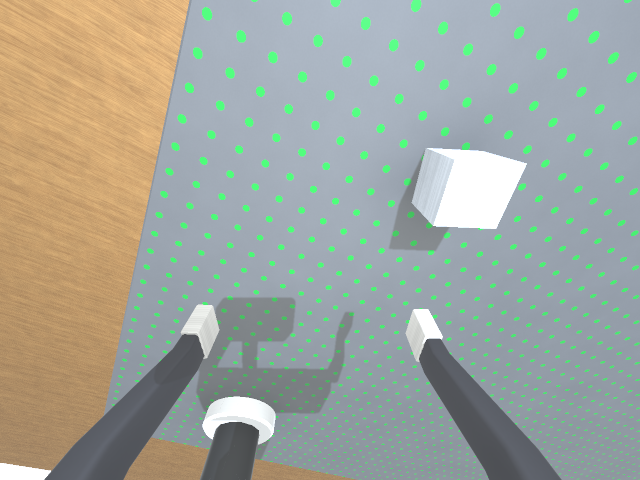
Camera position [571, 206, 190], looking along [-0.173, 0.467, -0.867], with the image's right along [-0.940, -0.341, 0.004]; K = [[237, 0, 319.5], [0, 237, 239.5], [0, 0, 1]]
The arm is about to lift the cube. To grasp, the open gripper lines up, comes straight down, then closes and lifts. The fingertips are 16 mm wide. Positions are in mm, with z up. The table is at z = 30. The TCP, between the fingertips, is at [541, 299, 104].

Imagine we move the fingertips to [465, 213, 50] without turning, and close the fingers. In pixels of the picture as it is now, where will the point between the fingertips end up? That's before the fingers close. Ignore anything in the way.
[478, 185]

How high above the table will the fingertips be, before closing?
20 mm

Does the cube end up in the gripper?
Yes.

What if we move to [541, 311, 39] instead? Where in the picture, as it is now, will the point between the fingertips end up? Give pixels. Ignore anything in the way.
[309, 264]

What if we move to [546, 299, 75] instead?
[306, 281]
